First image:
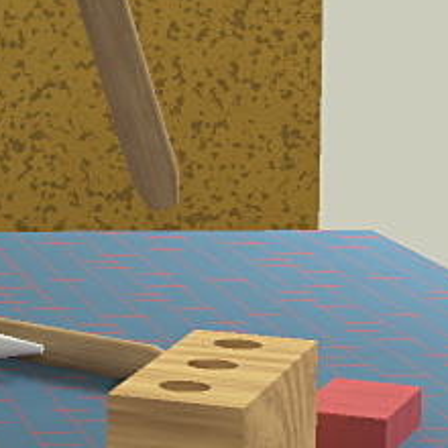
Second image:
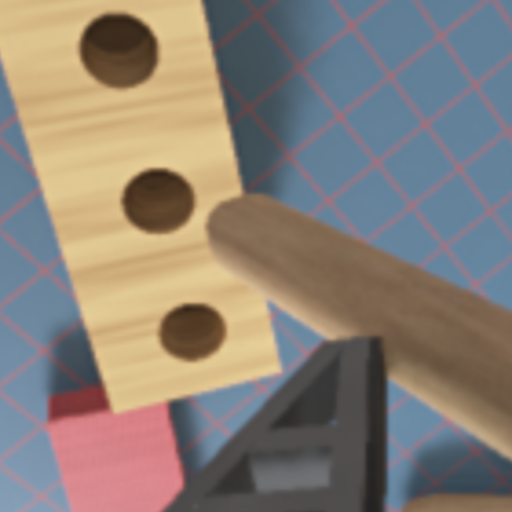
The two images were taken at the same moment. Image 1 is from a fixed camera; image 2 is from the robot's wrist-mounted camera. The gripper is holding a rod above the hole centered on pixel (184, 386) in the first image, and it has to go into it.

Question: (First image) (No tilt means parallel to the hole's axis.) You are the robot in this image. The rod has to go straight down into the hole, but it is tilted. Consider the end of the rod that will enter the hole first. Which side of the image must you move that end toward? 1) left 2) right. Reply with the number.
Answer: 1
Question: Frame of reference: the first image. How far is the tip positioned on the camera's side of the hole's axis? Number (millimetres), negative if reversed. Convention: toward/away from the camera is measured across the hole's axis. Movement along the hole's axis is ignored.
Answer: -17.1
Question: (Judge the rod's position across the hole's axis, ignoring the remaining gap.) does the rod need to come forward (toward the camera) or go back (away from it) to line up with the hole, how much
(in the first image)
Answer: forward, 17.1 mm
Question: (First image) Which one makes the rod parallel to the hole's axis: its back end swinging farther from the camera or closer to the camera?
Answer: Farther
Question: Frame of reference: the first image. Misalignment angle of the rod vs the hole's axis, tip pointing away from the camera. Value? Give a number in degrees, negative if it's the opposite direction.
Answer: 3
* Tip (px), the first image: x=164, y=206
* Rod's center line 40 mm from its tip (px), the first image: x=114, y=43
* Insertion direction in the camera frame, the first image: [-0.01, 1.00, 0.05]
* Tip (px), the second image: x=231, y=225
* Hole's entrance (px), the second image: x=119, y=51
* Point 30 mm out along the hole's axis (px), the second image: x=129, y=111
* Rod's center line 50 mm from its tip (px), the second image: x=415, y=328
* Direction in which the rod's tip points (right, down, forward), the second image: [-0.54, -0.28, 0.79]
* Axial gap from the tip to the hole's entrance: 38.7 mm
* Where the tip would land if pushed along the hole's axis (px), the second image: x=201, y=132
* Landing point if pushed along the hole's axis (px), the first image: x=161, y=369
